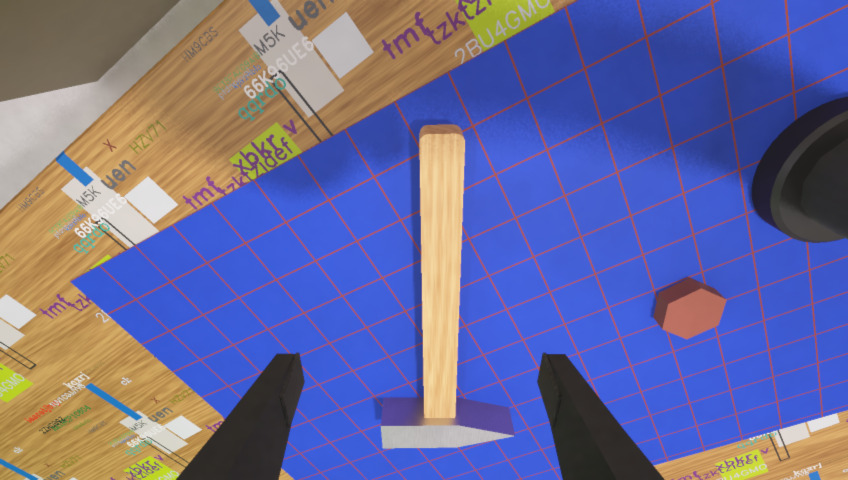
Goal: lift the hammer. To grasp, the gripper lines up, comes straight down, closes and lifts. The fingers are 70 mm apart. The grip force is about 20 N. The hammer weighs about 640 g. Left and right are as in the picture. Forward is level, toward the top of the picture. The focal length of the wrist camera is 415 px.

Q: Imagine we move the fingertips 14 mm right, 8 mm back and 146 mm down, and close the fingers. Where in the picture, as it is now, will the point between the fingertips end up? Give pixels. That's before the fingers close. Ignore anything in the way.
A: (443, 197)

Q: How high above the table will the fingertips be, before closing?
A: 18 mm

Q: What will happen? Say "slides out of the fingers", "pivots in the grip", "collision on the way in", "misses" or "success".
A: pivots in the grip
